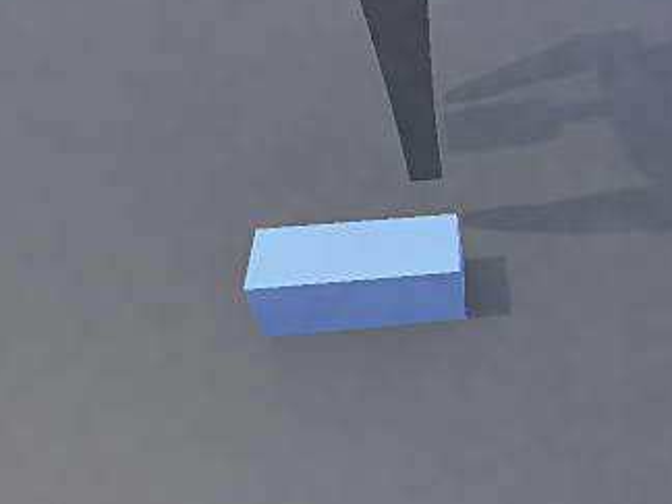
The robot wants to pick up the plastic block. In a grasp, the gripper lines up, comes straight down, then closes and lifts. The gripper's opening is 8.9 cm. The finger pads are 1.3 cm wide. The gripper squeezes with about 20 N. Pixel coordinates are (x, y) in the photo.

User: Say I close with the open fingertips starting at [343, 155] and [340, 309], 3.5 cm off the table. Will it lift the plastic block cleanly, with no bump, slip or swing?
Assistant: No.
